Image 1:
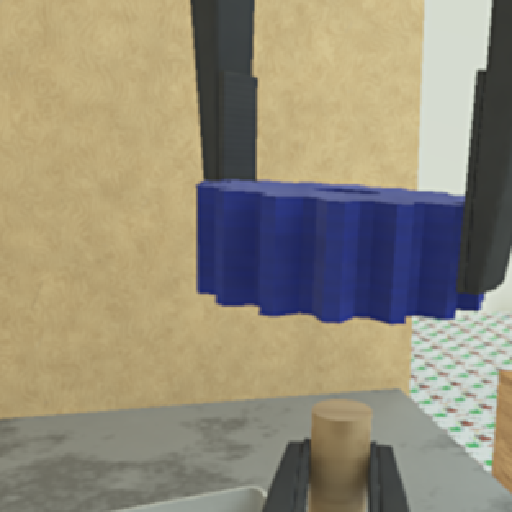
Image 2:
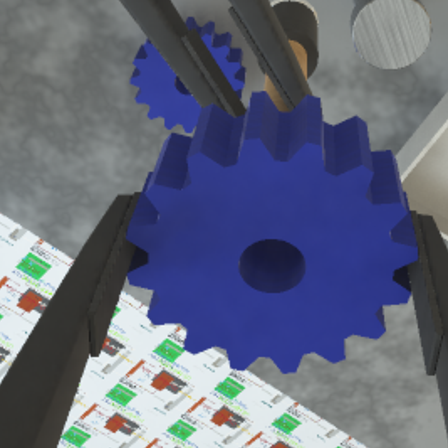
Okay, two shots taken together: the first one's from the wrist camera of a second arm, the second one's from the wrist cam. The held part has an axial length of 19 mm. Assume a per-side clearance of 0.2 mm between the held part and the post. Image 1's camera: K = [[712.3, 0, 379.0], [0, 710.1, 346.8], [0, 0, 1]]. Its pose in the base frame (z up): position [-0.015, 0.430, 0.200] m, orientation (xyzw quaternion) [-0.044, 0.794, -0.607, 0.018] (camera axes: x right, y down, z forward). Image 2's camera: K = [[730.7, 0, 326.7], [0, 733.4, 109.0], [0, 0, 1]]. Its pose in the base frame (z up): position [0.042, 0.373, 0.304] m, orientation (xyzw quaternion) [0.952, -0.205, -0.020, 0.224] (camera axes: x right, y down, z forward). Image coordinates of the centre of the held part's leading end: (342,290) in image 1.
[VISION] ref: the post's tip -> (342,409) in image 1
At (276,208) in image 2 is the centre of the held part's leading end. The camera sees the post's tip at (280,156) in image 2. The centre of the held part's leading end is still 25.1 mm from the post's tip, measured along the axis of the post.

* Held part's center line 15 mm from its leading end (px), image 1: (346,212)
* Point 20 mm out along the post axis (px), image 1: (347,314)
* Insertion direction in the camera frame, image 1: [-0.06, 0.96, 0.27]
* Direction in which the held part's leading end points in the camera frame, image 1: [-0.06, 0.96, 0.27]
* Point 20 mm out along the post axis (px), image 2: (276,202)
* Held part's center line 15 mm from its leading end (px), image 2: (273,253)
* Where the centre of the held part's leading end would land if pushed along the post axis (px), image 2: (281,149)
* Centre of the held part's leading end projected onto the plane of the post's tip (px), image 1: (336,412)
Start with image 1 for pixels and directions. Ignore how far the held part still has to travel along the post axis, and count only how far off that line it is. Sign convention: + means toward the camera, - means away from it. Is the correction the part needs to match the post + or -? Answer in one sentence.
The correction is -.
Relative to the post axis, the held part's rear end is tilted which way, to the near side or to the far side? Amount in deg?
0.0 deg
